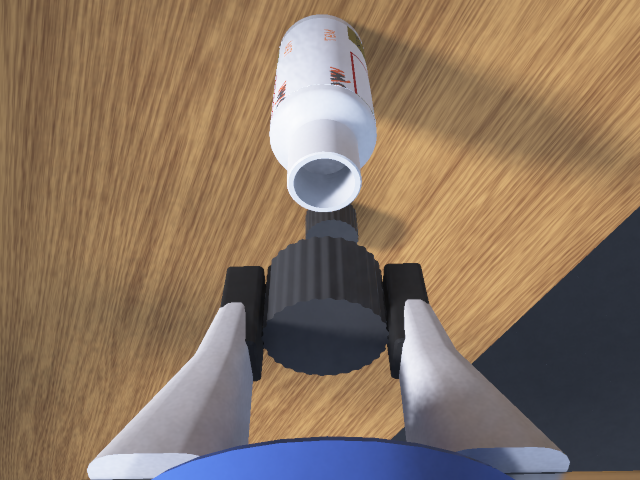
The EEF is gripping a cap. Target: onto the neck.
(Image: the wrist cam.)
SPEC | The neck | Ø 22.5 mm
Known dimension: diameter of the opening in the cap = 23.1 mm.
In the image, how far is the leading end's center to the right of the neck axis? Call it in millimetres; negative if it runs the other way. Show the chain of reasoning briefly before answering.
Leading end at x=324, y=278, neck at x=324, y=184
Gap along the axis ≈ 42.2 mm
Pushed straight on, it lands at x=322, y=172
Its miss has a component of 1.9 px to the left
Scale that way ≈ 3.38 px/mm
Offset = 1.9 / 3.38 = 0.6 mm
=> -0.6
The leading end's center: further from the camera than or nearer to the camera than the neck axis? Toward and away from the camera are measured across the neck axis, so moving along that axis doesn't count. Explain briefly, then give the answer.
Leading end at x=324, y=278, neck at x=324, y=184
Gap along the axis ≈ 42.2 mm
Pushed straight on, it lands at x=322, y=172
Its miss has a component of 11.6 px nearer to the camera
Scale that way ≈ 2.74 px/mm
Offset = 11.6 / 2.74 = 4.2 mm
=> nearer
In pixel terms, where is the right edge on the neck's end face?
x=360, y=183
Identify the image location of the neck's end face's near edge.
x=323, y=153
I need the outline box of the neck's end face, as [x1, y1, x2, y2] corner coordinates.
[288, 154, 360, 211]
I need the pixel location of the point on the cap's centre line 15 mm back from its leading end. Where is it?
x=325, y=329
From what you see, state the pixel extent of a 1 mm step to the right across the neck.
3.3
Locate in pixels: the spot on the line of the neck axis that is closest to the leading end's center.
x=326, y=290
